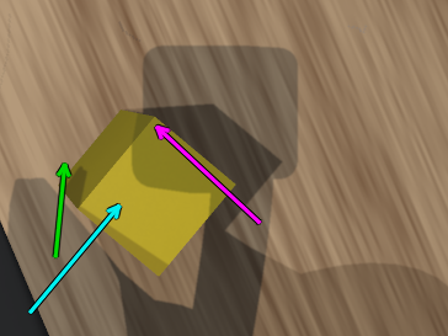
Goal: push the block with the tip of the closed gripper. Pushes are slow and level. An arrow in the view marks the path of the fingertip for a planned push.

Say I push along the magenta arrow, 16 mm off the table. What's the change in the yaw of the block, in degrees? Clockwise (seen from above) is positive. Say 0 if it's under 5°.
-31
